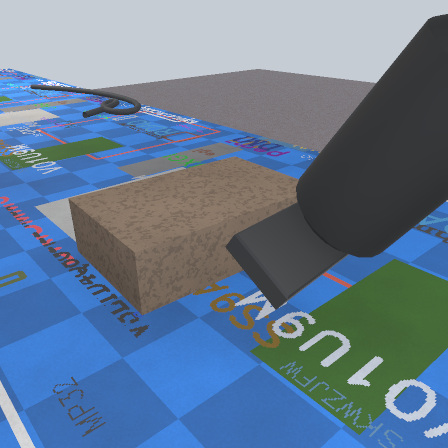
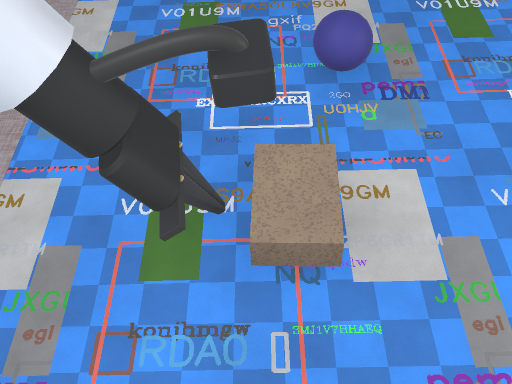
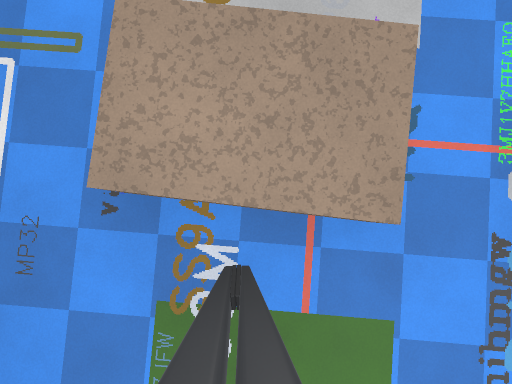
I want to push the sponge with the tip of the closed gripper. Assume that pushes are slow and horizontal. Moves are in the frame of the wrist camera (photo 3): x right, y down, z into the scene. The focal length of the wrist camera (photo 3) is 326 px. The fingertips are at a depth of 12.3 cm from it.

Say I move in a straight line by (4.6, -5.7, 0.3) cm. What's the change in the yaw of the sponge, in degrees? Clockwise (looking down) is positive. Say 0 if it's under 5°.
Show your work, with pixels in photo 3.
The push goes from (237, 271) to (355, 122).
In photo 3, it goes mostly up.
The center of mass is at (254, 118). Projected to the push's height, it's at (255, 124).
The push's line passes right of the center of mass.
Pushing up, right of the center of mass, turns it counterclockwise.
Answer: -34

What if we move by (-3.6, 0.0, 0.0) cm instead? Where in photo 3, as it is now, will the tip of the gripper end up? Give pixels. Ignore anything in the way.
(141, 271)

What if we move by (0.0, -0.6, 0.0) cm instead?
(237, 254)

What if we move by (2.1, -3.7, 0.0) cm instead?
(292, 172)
